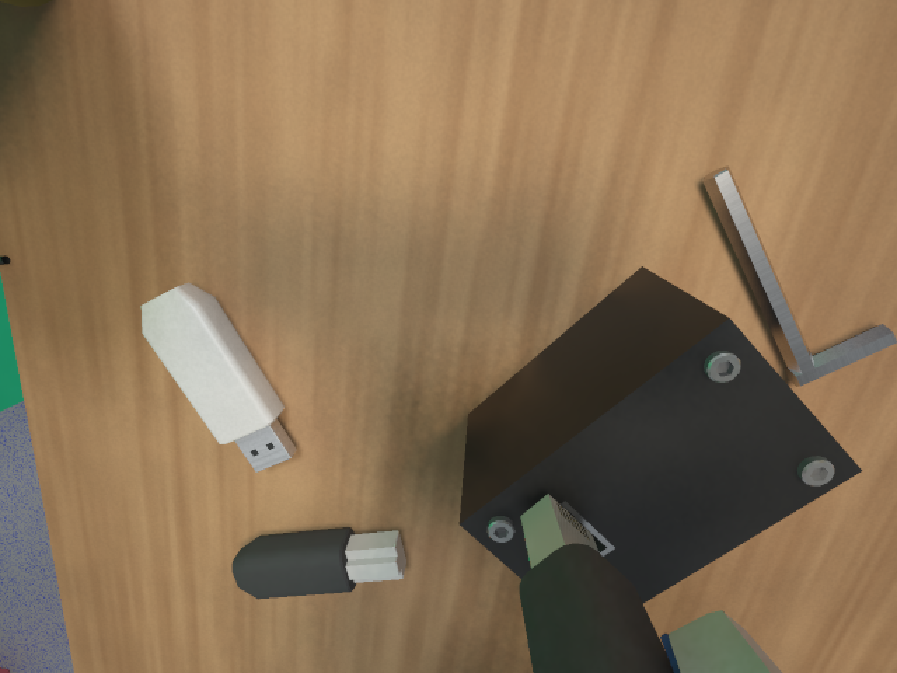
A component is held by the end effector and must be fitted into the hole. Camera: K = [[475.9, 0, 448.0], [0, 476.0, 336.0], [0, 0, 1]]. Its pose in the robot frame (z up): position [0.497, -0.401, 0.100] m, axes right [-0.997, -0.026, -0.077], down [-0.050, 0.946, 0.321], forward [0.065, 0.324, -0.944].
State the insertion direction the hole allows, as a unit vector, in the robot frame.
[0.00, 0.00, -1.00]
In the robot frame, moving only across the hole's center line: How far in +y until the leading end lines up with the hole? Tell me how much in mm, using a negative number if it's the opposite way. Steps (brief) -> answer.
Move right ≈ 2.2 mm, along [-0.96, -0.27, 0.00]
Move away from the camera ≈ 5.2 mm, along [-0.27, 0.96, 0.00]
y: 2.2 × -0.27 + 5.2 × 0.96 = 4.4 mm
Answer: 4.4
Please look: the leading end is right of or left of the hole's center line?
Left
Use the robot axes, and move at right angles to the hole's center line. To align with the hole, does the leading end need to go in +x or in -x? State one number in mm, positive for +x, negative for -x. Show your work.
Move right ≈ 2.2 mm, along [-0.96, -0.27, 0.00]
Move away from the camera ≈ 5.2 mm, along [-0.27, 0.96, 0.00]
x: 2.2 × -0.96 + 5.2 × -0.27 = -3.5 mm
Answer: -3.5
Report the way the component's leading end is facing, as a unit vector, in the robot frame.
[0.07, 0.05, -1.00]
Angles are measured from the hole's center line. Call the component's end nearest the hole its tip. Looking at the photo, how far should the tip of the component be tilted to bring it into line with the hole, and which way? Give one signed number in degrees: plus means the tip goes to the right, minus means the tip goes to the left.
5°
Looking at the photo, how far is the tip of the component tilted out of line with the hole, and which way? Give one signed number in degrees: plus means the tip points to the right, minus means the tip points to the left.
-5°
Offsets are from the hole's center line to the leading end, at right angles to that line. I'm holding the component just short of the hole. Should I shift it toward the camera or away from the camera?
I should shift it away from the camera.
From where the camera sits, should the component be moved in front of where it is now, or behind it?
behind
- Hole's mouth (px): (571, 537)
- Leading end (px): (555, 524)
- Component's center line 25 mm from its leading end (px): (597, 651)
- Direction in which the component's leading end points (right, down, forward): [0.00, -0.28, 0.96]
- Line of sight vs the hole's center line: 42 degrees
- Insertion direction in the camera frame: [0.08, -0.32, 0.94]
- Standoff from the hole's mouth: 1.9 mm
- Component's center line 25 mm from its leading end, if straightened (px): (582, 658)
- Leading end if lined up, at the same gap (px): (573, 545)
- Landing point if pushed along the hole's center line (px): (554, 516)
